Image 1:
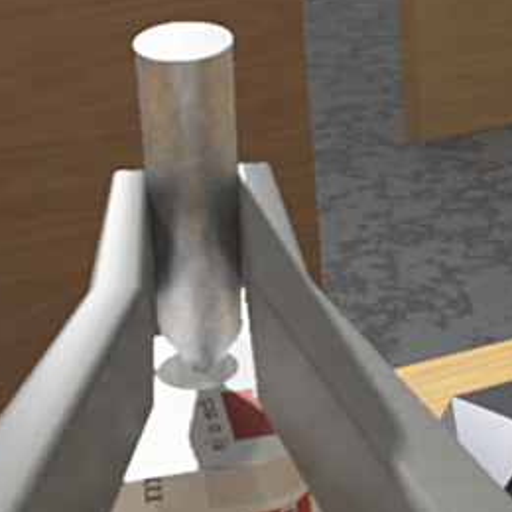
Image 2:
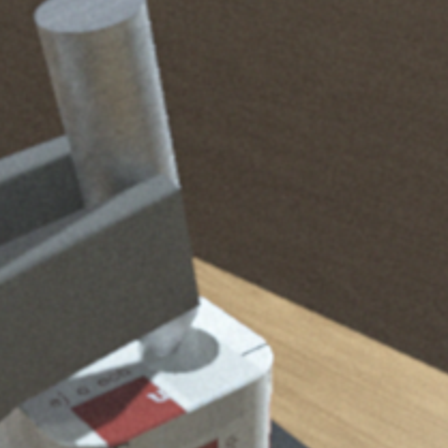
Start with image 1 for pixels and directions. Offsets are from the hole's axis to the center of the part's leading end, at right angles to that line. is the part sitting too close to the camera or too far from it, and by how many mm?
too close to the camera, 2.8 mm
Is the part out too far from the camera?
No
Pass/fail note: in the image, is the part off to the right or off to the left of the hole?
Off to the right
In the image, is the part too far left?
No
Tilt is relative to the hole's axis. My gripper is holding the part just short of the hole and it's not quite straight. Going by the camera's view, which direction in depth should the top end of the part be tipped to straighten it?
Away from the camera
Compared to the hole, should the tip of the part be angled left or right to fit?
Right.
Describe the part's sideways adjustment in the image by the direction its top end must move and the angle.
Left, 2°
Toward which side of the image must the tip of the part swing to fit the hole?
Right
